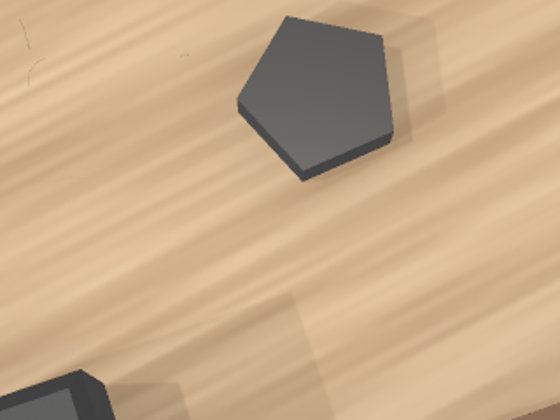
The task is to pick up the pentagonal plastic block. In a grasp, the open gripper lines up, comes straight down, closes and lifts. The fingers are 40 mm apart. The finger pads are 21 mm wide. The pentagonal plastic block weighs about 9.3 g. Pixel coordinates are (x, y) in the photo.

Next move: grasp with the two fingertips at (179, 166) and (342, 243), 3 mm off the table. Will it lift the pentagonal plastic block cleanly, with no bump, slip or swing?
No.
